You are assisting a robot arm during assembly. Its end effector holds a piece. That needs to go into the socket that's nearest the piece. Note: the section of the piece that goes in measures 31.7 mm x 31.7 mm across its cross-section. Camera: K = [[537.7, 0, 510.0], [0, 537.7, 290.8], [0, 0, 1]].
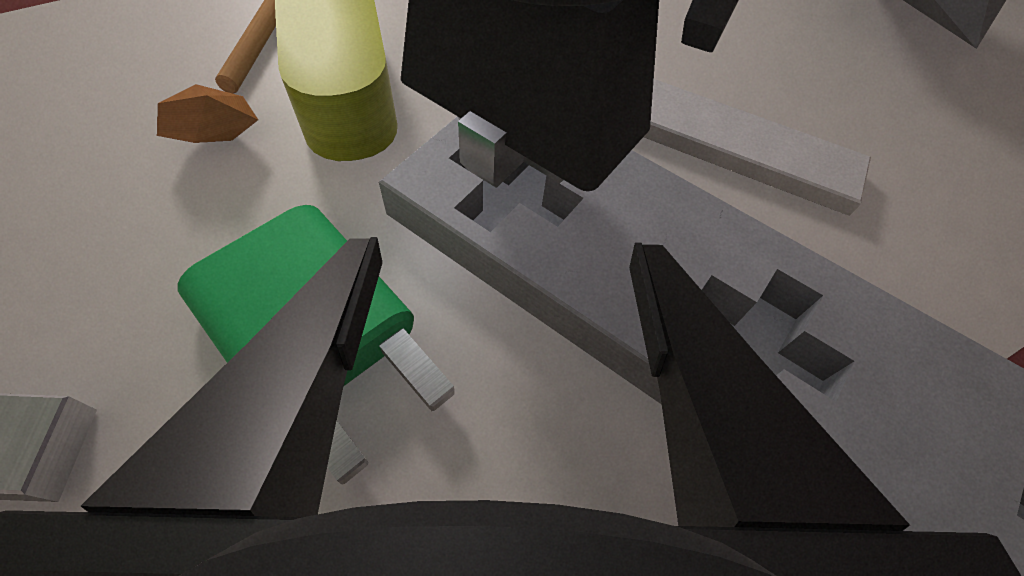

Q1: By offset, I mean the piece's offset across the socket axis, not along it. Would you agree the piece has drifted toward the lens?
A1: No

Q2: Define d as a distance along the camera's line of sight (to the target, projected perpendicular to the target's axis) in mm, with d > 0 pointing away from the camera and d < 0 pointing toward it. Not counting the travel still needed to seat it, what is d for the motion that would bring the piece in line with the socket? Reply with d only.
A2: -0.6
